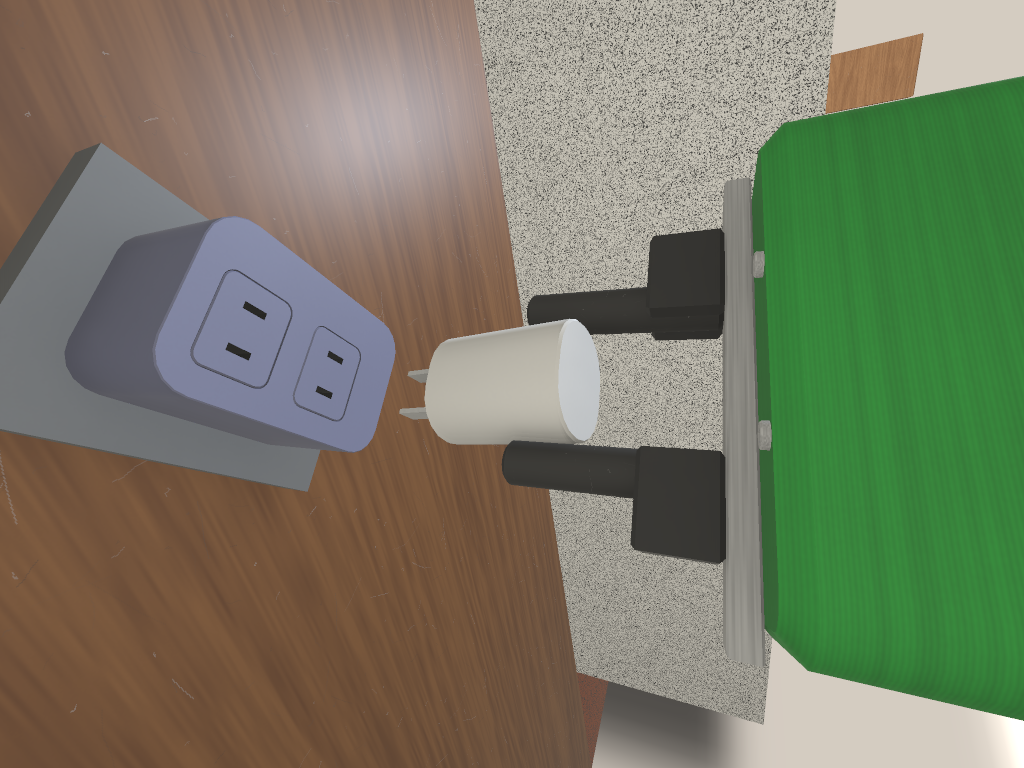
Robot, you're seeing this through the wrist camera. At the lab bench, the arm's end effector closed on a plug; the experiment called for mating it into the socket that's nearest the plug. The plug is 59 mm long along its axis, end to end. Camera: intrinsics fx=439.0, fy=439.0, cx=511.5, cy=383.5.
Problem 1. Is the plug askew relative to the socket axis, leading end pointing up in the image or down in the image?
Down
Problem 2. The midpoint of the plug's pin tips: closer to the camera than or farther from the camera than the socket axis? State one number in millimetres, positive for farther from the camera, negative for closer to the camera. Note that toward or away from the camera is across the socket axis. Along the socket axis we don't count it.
5
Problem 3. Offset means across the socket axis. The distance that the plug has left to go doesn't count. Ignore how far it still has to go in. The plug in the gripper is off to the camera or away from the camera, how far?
Away from the camera, 5 mm.
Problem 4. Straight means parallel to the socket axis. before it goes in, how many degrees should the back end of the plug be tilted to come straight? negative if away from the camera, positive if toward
-8°
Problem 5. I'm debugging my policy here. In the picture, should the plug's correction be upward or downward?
Upward
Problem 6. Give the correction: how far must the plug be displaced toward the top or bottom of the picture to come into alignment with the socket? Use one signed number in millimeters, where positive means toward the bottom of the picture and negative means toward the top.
-6 mm
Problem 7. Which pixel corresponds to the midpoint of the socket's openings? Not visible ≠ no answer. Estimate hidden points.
x=330, y=374
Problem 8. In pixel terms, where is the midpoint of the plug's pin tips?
x=409, y=395
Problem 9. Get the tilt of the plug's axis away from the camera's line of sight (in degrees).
46
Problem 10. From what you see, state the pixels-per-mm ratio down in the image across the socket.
3.0
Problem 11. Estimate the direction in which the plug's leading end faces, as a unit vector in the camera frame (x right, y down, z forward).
[-0.85, 0.08, 0.52]
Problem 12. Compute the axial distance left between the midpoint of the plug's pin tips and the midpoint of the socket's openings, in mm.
29
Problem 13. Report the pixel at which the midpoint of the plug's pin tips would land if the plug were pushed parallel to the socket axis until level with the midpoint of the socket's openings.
x=341, y=393
